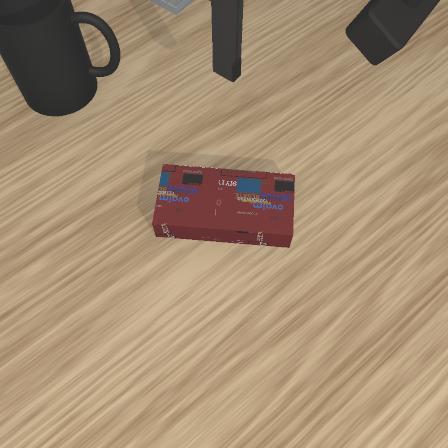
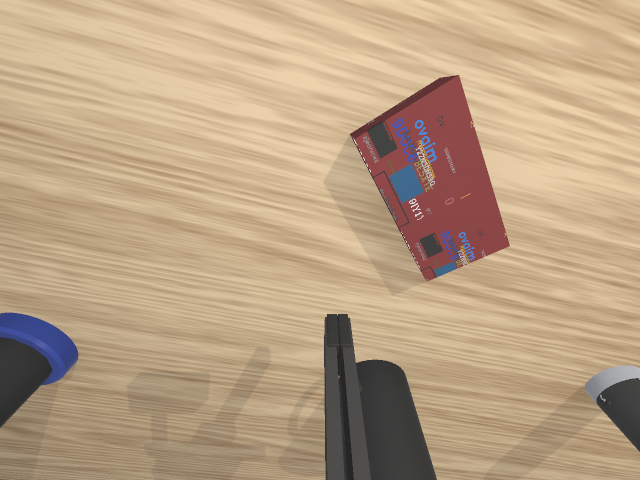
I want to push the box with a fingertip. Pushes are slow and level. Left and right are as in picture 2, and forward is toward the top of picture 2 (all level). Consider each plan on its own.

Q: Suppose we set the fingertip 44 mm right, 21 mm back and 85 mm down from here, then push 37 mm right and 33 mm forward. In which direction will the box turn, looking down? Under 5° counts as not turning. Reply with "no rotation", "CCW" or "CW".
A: CCW

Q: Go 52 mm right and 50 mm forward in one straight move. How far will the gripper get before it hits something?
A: All the way

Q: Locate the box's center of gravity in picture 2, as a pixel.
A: [432, 191]

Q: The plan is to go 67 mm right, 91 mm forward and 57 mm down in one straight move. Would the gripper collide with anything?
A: No.

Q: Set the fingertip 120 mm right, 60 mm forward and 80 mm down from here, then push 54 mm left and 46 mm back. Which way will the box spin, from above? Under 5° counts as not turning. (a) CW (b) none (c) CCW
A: a

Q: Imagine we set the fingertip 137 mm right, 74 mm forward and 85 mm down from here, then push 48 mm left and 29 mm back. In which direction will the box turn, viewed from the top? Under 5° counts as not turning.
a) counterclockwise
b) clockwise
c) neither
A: b

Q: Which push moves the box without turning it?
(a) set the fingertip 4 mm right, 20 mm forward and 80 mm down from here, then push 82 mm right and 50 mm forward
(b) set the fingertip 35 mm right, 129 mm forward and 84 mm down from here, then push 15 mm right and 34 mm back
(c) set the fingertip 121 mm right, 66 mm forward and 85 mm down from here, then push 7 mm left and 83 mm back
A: (b)

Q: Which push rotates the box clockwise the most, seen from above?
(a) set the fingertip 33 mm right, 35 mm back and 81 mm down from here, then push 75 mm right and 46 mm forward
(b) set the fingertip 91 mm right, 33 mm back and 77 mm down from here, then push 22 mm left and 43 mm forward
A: (b)

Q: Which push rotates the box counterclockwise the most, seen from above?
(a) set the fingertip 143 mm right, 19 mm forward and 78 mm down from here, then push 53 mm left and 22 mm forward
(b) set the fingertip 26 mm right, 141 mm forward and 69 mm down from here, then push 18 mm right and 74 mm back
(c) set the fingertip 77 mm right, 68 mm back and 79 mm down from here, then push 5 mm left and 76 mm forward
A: (b)

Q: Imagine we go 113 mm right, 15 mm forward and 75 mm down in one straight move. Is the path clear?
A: No
